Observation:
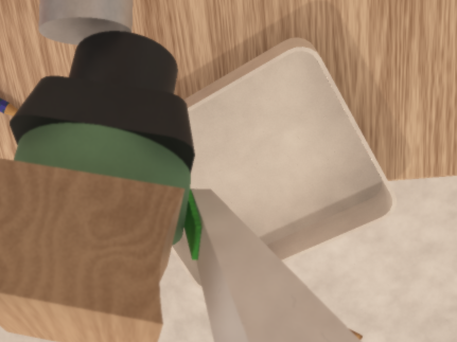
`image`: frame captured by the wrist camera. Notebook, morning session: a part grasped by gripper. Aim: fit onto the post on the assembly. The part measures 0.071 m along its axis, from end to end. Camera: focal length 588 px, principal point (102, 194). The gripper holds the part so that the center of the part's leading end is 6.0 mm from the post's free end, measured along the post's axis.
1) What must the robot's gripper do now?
Tilt the part's tail end 10° to the right and 20° further from the camera, pivoting on its leading end. Shift the part 10.8 mm to the left and 6.6 mm nearer to the camera. Then guide it straight on.
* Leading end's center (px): (126, 63)
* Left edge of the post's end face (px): (39, 31)
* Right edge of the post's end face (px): (131, 33)
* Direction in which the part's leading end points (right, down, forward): [0.20, -0.91, 0.36]
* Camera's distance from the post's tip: 15.5 cm
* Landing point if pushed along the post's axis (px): (126, 41)
